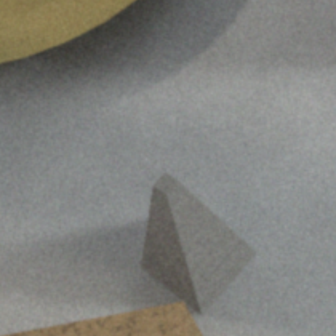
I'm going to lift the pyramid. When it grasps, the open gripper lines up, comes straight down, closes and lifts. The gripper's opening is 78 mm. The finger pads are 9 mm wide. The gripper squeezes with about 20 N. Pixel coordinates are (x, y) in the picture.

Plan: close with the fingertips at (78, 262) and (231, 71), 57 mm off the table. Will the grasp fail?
Yes.
